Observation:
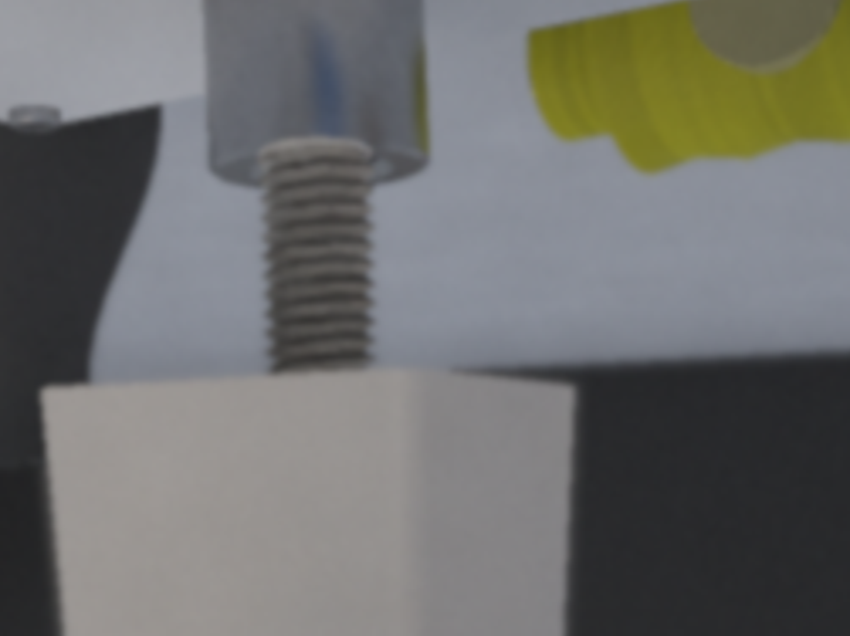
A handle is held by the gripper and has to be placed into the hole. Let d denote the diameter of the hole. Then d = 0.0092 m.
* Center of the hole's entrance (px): [320, 171]
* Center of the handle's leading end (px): [316, 149]
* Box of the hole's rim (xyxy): [257, 157, 382, 183]
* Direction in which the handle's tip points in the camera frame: [-0.02, -1.00, 0.00]
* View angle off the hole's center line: 78.7 deg

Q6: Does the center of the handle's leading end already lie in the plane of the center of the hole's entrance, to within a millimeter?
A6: Yes
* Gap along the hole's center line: 0 mm
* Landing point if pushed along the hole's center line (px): [316, 146]

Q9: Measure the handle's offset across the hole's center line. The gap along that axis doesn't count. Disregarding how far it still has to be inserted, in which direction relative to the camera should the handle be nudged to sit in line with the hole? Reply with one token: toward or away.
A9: away
